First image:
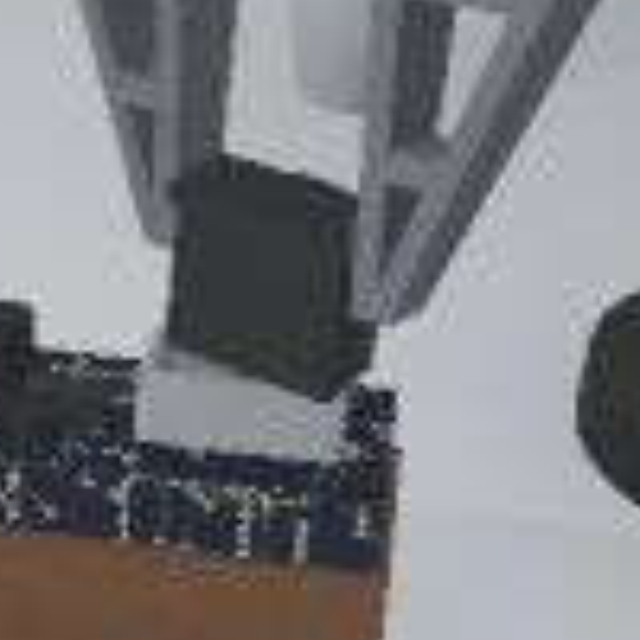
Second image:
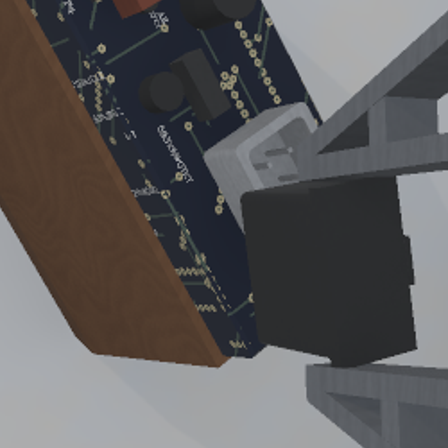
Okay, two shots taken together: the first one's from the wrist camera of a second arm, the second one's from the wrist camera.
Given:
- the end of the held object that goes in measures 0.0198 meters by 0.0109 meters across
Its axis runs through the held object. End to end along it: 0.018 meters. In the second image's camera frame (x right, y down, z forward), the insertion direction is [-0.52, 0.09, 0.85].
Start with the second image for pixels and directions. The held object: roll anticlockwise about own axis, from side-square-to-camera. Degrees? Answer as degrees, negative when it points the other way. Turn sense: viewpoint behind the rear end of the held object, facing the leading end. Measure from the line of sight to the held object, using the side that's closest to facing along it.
15.4

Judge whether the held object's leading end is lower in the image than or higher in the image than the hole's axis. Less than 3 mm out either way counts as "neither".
Lower

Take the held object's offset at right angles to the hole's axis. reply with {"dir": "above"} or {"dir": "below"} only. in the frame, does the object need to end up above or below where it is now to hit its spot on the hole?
{"dir": "above"}

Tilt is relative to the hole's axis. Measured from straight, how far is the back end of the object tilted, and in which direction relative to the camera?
2.0°, toward the camera

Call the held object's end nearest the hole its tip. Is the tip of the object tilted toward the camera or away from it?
away

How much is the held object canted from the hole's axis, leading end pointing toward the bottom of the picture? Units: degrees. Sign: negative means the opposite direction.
-4.1

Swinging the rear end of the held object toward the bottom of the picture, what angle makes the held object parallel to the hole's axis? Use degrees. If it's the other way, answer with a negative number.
-4.1

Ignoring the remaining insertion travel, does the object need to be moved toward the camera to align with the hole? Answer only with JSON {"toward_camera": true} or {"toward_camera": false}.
{"toward_camera": false}

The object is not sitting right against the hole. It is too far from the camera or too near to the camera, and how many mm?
Too near to the camera, by 9.3 mm.

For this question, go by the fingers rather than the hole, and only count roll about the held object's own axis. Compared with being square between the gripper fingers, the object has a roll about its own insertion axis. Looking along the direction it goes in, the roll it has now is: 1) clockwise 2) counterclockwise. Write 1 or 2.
2

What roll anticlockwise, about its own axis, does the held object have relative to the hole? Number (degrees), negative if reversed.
-22.0
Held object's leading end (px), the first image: (267, 356)
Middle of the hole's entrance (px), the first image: (248, 358)
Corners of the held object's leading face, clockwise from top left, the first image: (159, 345), (212, 309), (375, 367), (327, 408)
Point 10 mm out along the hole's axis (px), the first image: (254, 276)
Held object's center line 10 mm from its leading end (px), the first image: (279, 270)
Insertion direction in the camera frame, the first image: [-0.07, 0.90, 0.43]
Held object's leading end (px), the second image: (282, 261)
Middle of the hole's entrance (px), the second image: (306, 195)
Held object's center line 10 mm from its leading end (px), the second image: (328, 266)
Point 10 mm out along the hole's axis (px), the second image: (352, 190)
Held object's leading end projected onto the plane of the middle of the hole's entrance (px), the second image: (256, 262)
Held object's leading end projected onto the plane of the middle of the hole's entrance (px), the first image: (263, 409)

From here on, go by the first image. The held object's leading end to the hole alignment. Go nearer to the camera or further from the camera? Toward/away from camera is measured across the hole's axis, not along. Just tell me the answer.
Further

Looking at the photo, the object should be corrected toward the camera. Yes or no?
No
